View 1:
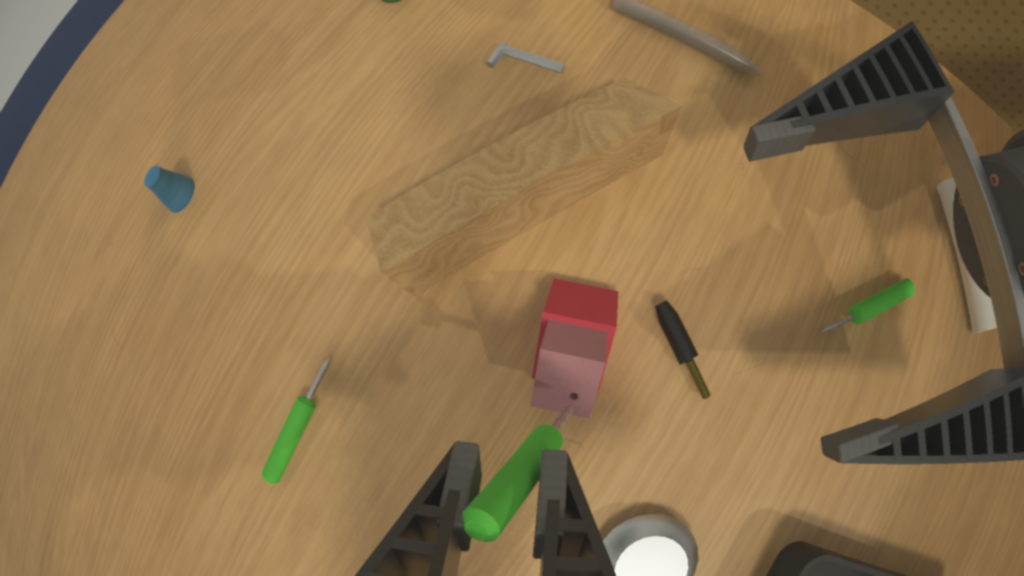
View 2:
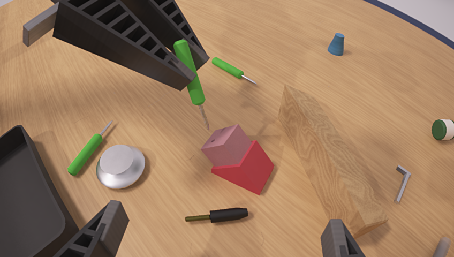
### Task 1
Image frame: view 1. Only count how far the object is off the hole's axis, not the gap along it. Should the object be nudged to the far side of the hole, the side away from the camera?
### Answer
Yes

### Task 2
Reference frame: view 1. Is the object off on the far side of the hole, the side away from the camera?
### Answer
No

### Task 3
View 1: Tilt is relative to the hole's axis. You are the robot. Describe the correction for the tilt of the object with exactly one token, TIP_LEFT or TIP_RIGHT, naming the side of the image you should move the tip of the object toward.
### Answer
TIP_LEFT

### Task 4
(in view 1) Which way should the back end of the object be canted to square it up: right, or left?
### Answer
It should be canted right.

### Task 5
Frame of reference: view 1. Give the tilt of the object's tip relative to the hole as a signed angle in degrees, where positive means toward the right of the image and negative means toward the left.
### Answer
+13°

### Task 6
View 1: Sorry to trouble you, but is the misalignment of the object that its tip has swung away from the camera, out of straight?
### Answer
Yes

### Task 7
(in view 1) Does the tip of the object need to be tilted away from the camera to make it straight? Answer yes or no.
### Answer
no

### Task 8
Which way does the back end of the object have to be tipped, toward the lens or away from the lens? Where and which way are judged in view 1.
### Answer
Away from the lens
